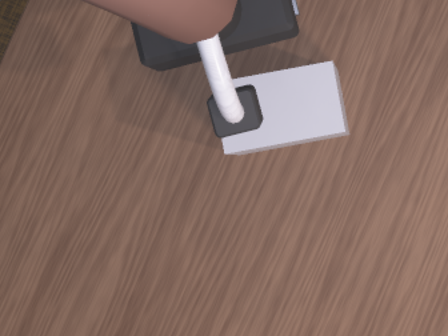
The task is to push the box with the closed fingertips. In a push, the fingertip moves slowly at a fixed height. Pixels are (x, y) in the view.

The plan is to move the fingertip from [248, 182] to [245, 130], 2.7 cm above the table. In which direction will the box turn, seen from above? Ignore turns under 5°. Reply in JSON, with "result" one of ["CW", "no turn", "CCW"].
{"result": "CW"}
